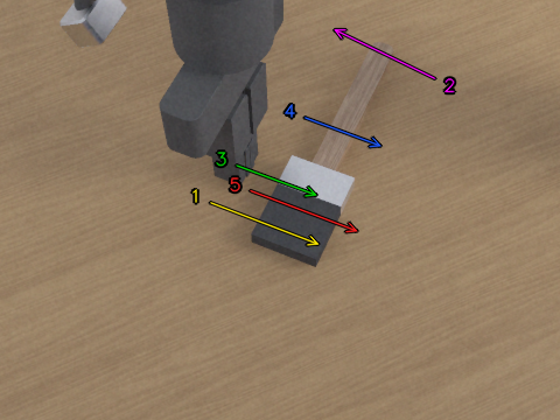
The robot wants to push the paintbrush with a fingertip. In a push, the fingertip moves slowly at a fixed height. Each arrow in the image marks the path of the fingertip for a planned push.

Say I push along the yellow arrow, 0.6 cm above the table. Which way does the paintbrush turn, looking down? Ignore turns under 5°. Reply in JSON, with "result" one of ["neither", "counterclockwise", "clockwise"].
{"result": "counterclockwise"}
